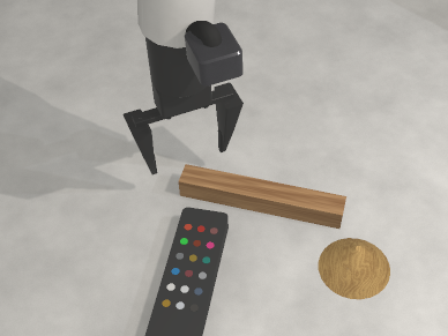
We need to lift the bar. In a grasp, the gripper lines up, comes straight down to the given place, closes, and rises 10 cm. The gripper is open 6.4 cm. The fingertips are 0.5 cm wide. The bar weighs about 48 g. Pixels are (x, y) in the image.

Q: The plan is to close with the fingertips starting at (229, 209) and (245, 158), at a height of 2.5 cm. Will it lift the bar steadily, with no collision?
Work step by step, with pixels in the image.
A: Way in: clear.
Between the pads: nothing. They close 0.3 cm short of it.
Answer: No
